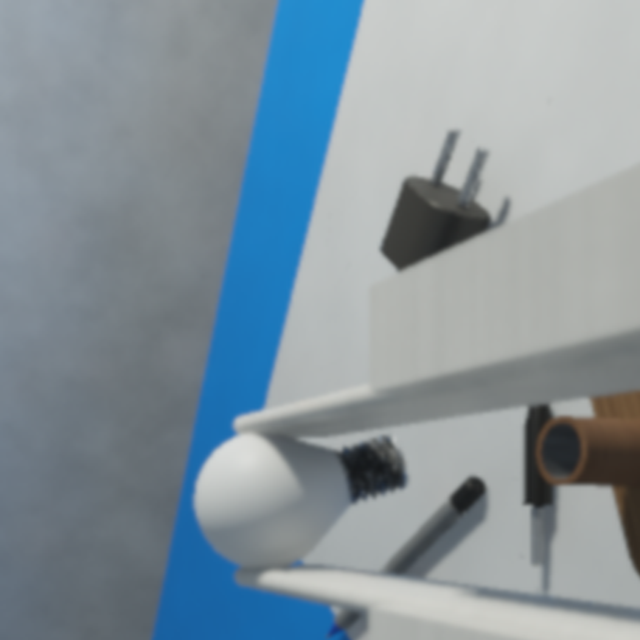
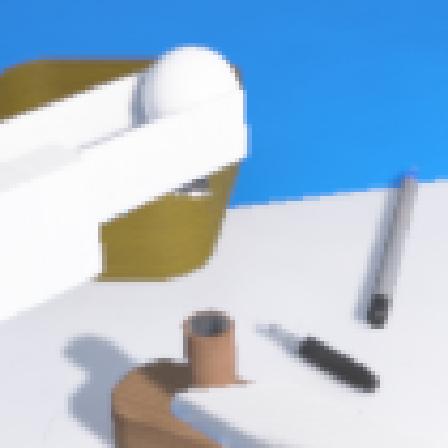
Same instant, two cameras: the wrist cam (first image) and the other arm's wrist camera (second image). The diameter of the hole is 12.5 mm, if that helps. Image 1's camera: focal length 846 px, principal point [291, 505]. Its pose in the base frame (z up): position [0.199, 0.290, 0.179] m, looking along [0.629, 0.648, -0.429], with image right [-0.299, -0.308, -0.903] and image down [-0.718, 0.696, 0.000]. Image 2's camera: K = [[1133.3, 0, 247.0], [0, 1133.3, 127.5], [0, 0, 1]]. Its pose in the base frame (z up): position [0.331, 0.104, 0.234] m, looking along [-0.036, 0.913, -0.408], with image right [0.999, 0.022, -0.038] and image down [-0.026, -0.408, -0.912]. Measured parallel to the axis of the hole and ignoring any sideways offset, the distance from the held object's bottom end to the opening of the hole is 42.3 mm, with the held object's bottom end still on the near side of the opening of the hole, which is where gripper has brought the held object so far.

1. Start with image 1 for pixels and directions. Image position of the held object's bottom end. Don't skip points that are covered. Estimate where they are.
[398, 460]
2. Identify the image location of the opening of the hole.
[560, 450]
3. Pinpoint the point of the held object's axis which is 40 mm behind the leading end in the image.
[202, 519]
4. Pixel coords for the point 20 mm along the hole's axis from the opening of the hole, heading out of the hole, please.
[487, 448]
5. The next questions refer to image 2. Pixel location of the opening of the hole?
[208, 324]
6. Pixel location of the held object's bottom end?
[191, 193]
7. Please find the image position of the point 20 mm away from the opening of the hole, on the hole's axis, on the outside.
[204, 265]
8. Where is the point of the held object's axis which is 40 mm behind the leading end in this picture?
[190, 50]
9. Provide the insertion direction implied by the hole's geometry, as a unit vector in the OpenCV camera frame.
[0.04, 0.91, 0.41]
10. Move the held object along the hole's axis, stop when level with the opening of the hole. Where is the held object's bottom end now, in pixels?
[199, 321]
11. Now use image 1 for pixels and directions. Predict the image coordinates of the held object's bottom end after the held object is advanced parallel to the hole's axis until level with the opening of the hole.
[562, 465]
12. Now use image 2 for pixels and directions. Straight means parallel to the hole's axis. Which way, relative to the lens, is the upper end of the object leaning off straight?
Away from the lens
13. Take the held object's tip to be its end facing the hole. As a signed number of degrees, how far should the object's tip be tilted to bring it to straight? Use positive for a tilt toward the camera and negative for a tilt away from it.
-25.4°
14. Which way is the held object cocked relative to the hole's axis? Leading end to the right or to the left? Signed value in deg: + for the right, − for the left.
-3.3
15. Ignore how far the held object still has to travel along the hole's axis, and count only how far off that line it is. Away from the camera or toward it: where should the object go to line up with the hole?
Toward it
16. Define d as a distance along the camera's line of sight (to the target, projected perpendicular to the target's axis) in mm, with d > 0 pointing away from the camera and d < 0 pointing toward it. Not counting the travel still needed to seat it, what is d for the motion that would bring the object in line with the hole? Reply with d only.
-2.1
